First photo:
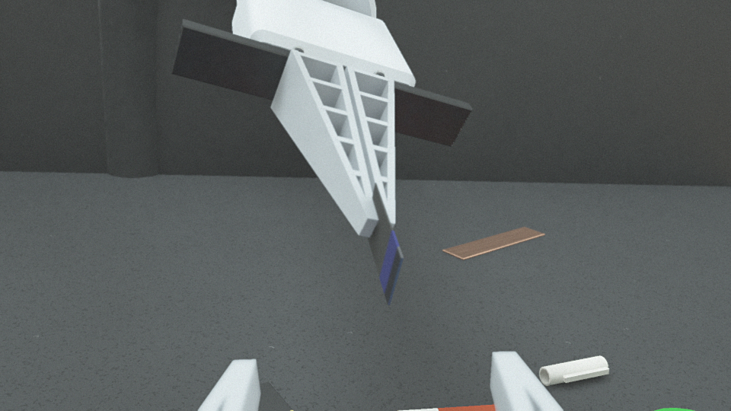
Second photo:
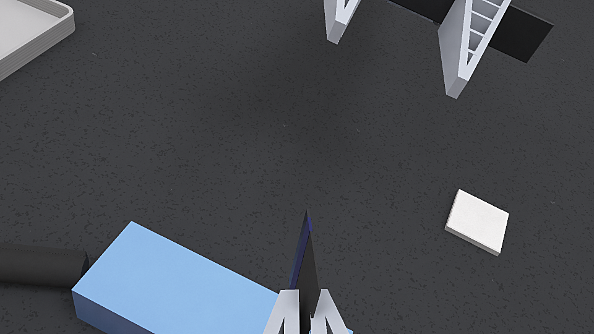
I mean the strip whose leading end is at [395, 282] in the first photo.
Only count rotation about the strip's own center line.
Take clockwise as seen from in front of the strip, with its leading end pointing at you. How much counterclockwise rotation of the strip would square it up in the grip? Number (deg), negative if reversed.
-14
